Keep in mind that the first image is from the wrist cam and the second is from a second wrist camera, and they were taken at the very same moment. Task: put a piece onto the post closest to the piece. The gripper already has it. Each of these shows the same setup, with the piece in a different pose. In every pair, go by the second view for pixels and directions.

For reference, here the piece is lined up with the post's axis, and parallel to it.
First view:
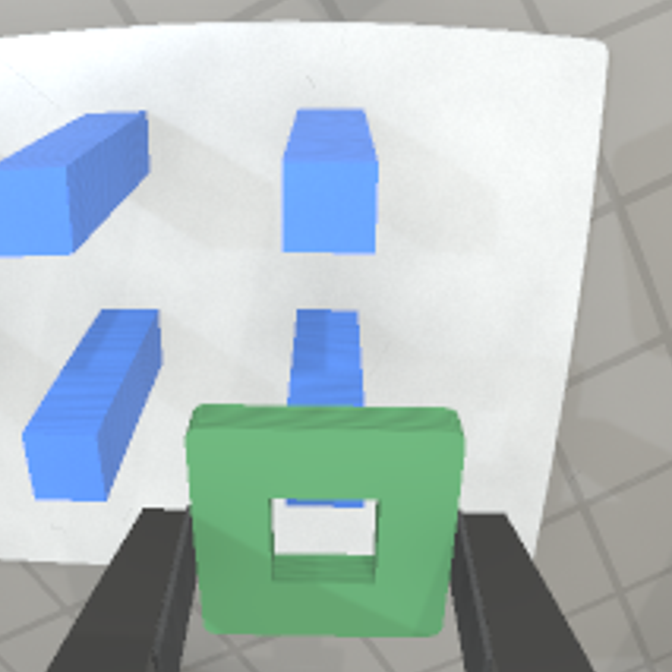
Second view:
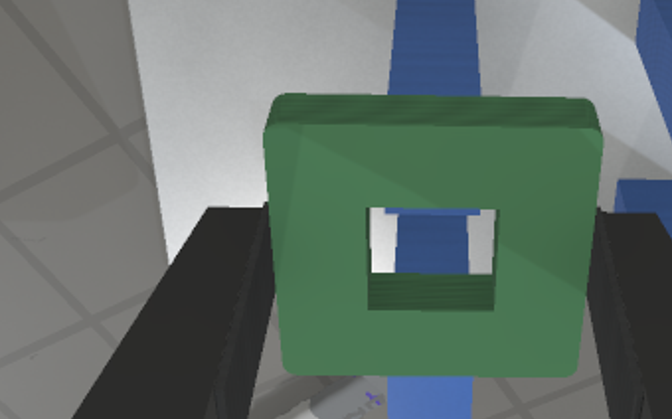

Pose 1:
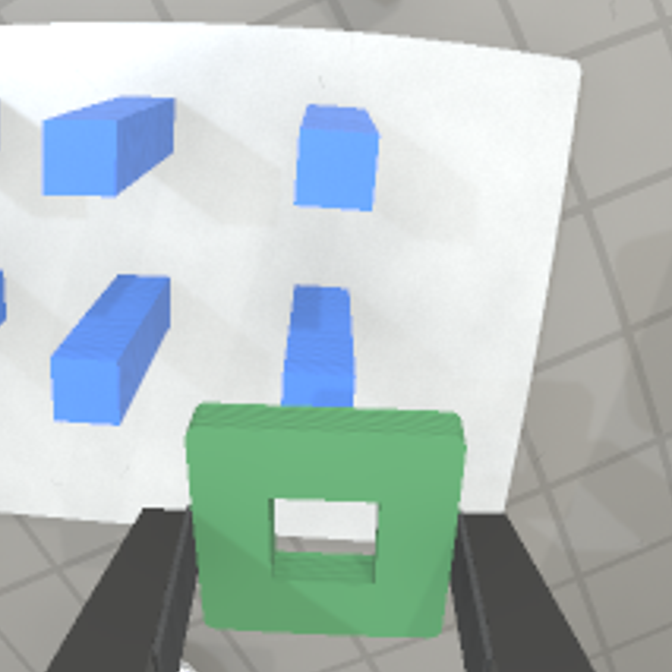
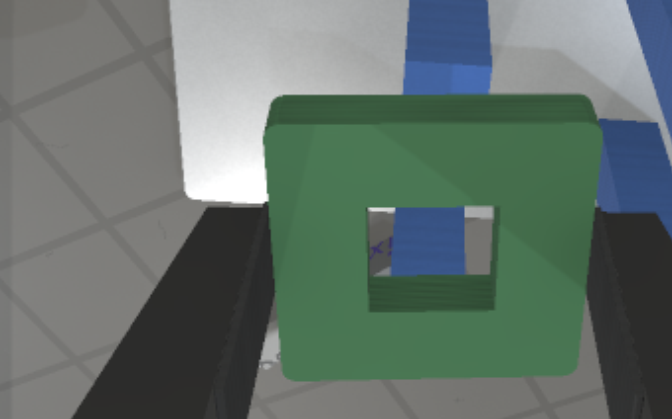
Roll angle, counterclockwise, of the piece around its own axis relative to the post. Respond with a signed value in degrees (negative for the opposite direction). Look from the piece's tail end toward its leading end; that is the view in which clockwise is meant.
3
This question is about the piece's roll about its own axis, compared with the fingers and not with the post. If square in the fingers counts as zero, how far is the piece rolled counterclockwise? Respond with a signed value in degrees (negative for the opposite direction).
0
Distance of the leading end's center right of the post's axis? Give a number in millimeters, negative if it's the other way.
-1.7
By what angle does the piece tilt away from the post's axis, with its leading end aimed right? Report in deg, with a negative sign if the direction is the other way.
-3
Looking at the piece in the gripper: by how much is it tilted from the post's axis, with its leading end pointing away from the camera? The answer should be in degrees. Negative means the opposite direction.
5
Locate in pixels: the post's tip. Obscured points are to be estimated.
(445, 100)

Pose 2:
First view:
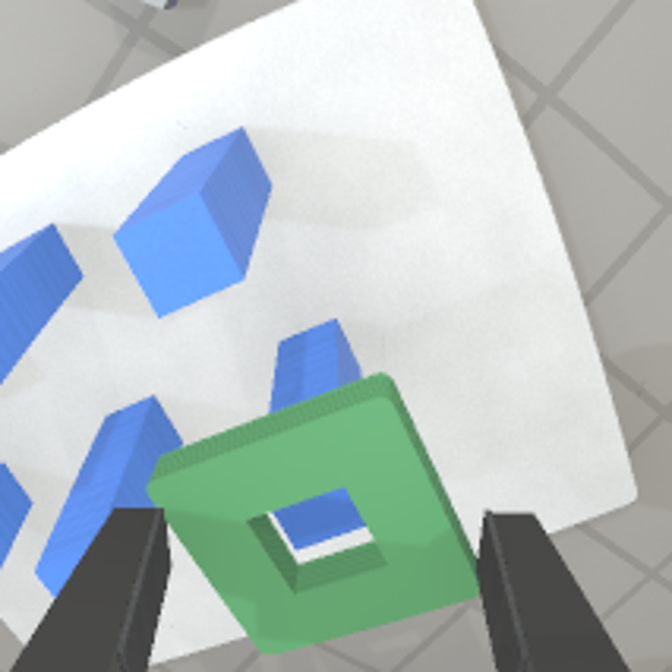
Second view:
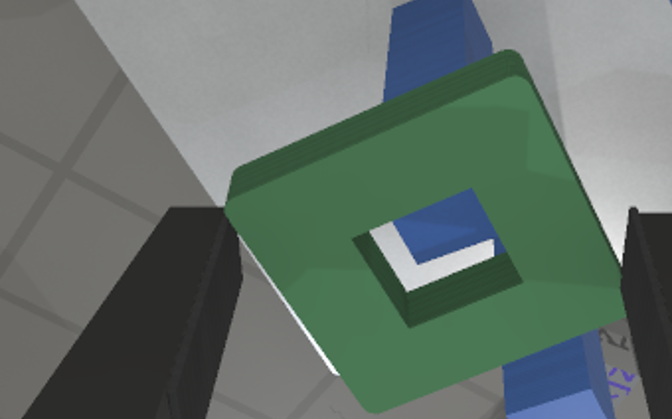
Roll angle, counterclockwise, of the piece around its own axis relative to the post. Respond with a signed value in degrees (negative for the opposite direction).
1
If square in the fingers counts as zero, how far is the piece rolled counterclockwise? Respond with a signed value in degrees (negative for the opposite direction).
26
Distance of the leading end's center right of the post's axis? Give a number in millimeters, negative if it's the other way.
-0.9
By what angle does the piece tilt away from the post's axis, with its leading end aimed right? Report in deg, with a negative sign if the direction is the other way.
-3
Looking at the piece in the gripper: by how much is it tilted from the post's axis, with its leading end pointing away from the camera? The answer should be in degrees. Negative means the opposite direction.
1
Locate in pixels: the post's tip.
(442, 211)
